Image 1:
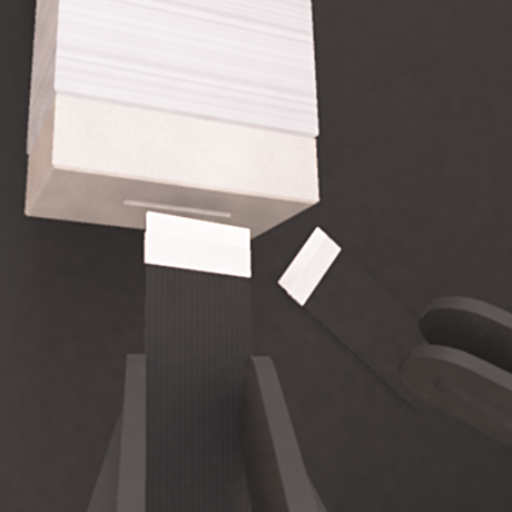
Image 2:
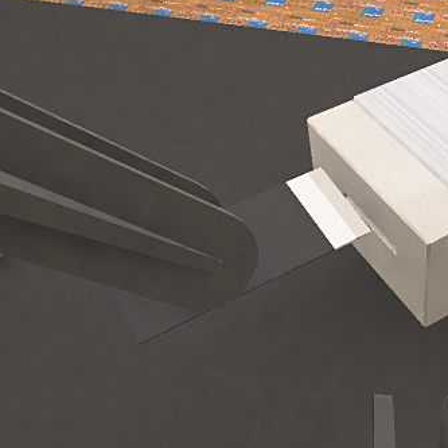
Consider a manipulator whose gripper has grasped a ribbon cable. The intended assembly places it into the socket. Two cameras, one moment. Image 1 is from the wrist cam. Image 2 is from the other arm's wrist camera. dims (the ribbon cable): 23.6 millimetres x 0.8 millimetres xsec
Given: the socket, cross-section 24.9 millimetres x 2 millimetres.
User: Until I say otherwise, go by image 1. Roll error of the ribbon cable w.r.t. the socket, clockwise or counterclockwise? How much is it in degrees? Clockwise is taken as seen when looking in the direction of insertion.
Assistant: clockwise, 8°
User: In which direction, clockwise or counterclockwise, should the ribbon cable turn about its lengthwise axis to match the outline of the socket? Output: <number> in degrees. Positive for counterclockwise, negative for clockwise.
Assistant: +8
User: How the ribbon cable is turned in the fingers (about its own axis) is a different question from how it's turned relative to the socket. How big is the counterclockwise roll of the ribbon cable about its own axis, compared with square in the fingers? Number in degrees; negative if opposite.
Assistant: -26
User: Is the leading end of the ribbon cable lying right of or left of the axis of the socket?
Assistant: right
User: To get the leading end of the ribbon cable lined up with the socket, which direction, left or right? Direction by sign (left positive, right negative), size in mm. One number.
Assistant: +4.0
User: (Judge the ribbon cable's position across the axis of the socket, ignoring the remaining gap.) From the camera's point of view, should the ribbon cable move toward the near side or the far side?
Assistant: Toward the far side.
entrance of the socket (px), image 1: (179, 208)
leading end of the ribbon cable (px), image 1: (199, 221)
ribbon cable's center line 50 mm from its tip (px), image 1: (200, 486)
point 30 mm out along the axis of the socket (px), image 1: (179, 347)
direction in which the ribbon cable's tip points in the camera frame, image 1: [0.02, -0.96, 0.27]
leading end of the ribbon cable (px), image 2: (345, 198)
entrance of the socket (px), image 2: (368, 221)
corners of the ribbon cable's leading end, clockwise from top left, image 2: (321, 167), (370, 230), (370, 232), (321, 169)
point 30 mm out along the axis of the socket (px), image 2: (266, 270)
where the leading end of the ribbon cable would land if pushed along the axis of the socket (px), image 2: (366, 189)
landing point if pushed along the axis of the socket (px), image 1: (198, 192)
